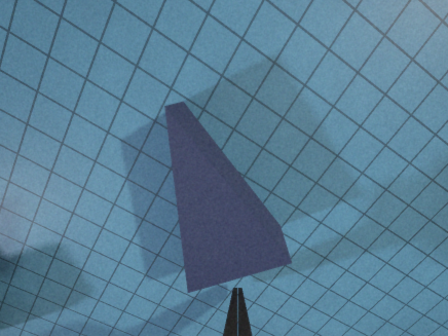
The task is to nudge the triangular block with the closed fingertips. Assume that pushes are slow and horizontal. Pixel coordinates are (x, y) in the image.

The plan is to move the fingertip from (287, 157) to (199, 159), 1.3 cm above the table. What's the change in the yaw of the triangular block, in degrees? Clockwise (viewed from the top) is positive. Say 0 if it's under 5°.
-23
